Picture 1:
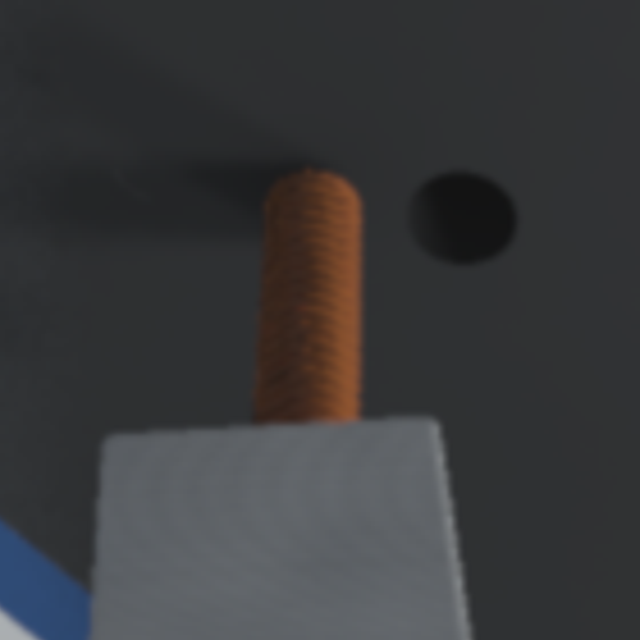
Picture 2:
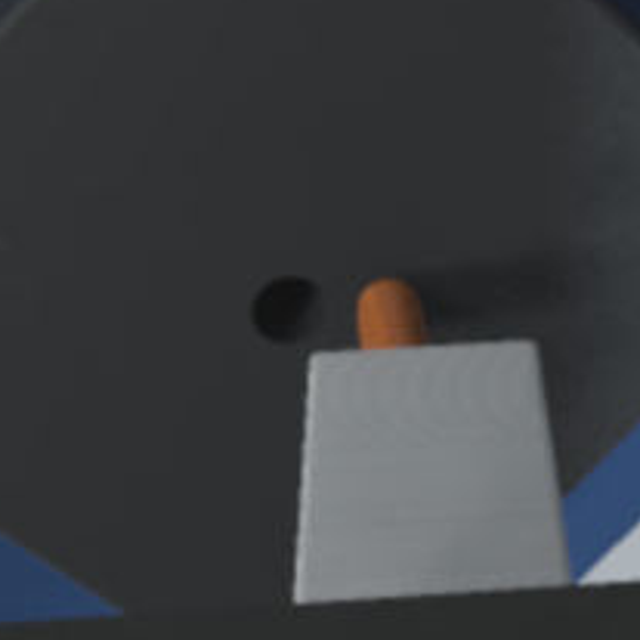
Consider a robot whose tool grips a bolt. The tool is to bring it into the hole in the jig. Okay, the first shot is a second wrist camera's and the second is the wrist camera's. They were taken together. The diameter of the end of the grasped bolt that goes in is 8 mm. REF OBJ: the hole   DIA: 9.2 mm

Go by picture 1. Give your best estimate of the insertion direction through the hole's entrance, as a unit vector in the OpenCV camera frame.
[0.08, -0.42, 0.90]
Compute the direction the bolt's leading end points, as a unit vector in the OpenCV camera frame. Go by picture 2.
[-0.14, -0.22, 0.97]
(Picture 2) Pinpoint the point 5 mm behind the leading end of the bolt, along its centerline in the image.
[391, 324]
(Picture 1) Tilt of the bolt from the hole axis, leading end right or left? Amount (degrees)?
left, 5°
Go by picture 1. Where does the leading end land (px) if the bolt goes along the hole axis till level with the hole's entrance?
[313, 202]
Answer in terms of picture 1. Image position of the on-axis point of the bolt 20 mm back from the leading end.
[306, 374]
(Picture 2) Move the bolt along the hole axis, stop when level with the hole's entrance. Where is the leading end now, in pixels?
[388, 304]
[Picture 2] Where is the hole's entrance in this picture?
[289, 310]
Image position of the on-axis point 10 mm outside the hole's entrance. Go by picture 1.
[455, 291]
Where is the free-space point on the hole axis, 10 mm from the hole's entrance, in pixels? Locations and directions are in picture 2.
[297, 352]
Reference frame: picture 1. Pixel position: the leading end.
[312, 206]
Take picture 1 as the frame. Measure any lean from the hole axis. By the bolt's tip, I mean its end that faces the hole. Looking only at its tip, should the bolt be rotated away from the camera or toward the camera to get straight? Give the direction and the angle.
Away from the camera, 4°
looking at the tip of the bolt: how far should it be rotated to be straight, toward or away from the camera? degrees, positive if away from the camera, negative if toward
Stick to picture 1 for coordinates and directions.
+4°
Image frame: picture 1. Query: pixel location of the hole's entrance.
[461, 218]
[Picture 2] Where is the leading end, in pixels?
[388, 306]
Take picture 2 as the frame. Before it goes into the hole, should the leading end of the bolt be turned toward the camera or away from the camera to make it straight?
toward
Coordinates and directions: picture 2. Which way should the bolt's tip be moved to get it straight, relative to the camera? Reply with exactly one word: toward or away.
toward
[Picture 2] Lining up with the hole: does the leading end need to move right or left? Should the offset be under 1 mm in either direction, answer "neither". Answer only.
left
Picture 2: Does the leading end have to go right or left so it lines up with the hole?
left
